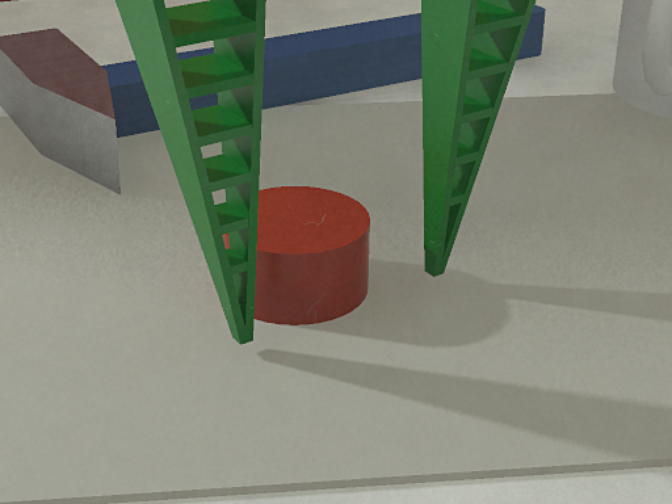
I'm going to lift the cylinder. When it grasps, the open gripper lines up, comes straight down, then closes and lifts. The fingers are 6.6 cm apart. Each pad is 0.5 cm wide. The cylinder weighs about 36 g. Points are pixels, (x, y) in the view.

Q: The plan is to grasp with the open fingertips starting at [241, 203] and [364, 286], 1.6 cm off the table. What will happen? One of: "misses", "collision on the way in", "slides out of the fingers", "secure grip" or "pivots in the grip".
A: secure grip
